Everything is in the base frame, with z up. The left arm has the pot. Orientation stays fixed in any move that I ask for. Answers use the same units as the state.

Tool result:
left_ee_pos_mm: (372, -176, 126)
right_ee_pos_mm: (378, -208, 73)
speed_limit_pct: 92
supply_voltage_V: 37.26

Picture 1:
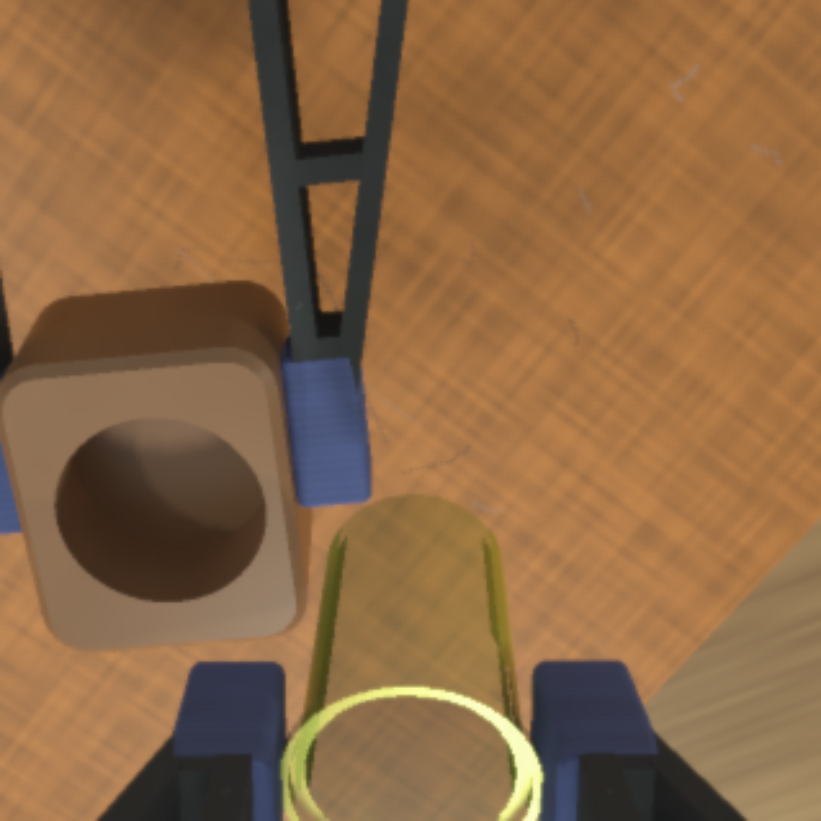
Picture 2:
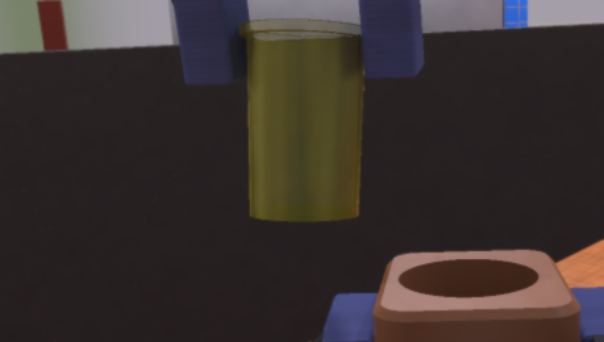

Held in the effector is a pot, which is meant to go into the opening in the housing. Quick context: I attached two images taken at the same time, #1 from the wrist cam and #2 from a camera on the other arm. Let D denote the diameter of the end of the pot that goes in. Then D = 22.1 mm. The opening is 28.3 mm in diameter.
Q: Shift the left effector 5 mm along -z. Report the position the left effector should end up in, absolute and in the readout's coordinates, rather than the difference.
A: (372, -176, 121)
